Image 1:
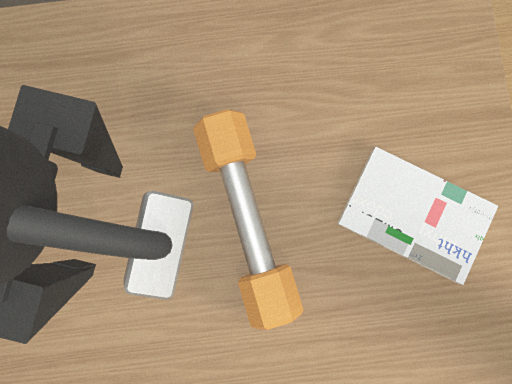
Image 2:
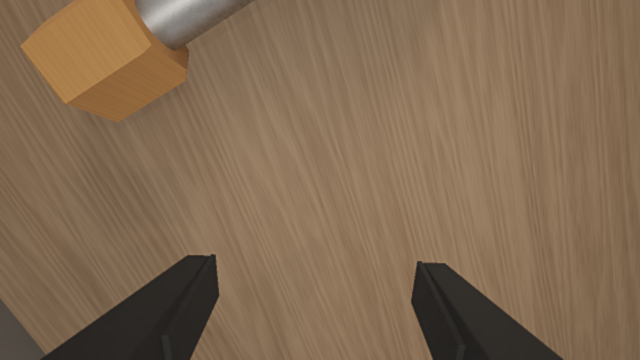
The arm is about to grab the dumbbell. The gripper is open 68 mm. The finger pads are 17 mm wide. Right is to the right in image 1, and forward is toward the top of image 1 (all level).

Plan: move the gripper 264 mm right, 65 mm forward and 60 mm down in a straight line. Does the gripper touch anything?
No
